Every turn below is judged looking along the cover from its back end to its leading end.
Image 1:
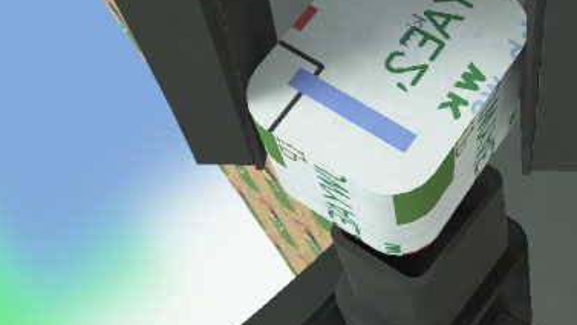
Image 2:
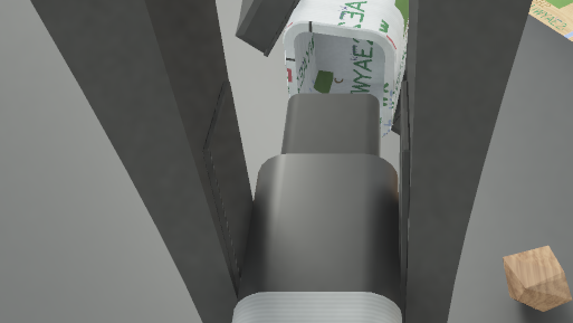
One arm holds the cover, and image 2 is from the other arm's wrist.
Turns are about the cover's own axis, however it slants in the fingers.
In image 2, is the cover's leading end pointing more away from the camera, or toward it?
Toward
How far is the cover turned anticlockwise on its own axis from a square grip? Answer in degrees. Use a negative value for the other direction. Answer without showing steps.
-31
